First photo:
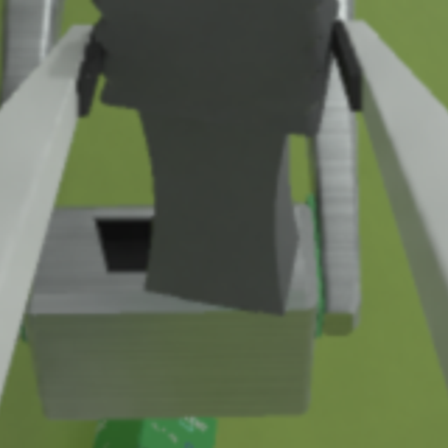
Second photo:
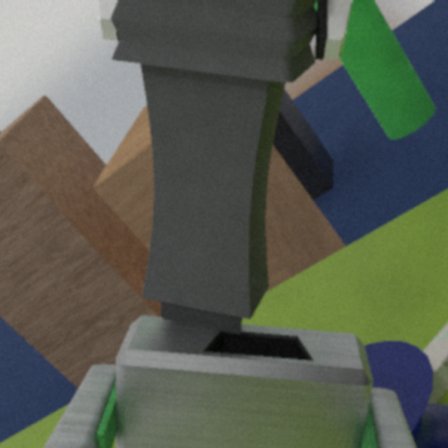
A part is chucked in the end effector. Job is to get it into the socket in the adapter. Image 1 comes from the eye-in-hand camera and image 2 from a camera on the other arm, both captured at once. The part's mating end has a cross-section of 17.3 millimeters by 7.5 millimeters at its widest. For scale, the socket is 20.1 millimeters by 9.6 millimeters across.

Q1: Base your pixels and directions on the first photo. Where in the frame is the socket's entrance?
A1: [155, 243]

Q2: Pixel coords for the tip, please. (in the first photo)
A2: [223, 287]

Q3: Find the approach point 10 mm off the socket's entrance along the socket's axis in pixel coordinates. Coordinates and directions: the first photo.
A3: [152, 209]

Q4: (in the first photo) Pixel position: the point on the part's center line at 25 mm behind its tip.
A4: [222, 185]

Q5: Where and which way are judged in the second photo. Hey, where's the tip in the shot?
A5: [205, 318]

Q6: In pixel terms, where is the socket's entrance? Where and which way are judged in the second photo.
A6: [259, 344]

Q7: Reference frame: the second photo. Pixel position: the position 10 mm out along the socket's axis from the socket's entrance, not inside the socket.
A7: [263, 297]

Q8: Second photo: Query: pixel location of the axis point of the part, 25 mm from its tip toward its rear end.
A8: [211, 203]

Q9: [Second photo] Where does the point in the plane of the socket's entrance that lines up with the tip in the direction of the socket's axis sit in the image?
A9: [205, 321]

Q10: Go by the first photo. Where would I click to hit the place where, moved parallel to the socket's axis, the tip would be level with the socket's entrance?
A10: [223, 289]

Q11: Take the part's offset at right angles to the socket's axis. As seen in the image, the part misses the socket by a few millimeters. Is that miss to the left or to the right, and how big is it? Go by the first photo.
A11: To the right, 10.9 mm

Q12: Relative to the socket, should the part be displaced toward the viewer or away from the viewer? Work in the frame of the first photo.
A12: Away from the viewer

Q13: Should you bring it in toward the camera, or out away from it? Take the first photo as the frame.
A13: Out away from it

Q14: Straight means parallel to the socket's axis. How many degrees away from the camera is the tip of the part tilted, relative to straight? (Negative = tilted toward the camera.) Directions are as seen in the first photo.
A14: -5°

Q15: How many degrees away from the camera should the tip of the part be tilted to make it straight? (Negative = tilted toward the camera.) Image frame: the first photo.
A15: 5°

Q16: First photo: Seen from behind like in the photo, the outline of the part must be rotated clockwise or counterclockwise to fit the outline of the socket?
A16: counterclockwise

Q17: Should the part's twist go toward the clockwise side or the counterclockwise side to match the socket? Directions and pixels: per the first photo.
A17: counterclockwise

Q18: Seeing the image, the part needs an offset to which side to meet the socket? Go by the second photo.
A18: The right

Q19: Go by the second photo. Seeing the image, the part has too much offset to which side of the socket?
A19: The left
